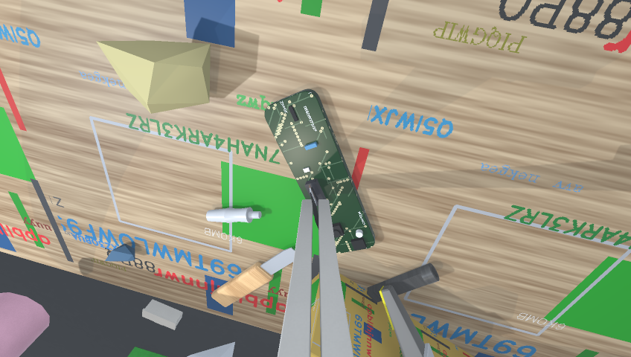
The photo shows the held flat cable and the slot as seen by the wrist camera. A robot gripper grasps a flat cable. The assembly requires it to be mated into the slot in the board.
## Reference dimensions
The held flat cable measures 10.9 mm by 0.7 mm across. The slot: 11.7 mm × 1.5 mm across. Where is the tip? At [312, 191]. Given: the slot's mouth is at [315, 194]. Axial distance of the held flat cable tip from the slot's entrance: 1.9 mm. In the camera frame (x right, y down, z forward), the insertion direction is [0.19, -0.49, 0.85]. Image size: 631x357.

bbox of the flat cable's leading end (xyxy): [308, 185, 315, 198]
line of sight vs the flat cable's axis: 29°
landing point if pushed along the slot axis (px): [312, 190]
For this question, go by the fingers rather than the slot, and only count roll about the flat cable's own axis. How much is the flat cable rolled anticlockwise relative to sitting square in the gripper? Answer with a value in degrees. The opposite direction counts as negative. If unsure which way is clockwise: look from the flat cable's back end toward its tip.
19
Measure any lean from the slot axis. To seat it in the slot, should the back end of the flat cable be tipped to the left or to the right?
left
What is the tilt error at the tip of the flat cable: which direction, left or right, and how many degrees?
Left, 14°
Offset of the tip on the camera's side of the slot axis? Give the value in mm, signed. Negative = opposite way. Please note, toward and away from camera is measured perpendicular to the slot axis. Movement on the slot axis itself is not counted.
2.6
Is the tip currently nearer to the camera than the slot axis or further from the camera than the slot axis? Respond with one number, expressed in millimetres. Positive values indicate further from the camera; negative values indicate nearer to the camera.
-2.6
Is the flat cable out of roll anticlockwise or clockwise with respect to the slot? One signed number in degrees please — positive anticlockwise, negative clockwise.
-4
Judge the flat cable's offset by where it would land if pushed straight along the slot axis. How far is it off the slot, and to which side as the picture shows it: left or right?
2.5 mm to the left
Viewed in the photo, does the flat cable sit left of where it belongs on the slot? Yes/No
Yes
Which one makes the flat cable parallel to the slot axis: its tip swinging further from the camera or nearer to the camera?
nearer
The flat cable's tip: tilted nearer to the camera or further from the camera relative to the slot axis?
further
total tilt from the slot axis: 17°
